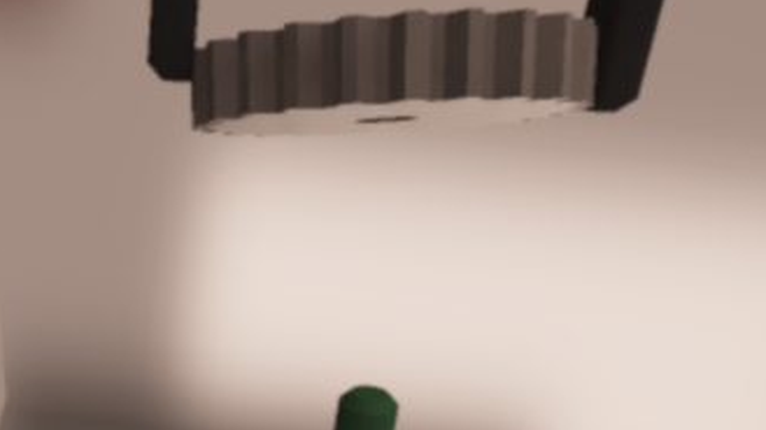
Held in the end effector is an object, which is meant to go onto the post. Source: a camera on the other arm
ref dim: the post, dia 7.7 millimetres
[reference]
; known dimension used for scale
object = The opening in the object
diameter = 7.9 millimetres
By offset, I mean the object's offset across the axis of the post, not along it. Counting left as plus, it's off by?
3.7 mm
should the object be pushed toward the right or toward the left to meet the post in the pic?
toward the right
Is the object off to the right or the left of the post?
It's off to the left.
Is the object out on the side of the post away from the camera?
Yes
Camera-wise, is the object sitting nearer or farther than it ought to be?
farther
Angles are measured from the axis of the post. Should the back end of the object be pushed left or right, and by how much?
Right, 9°
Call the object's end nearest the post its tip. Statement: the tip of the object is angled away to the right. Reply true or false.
true
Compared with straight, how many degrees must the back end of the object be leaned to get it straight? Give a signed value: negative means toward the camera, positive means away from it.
-15°
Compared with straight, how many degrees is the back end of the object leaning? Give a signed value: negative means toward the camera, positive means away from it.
+15°
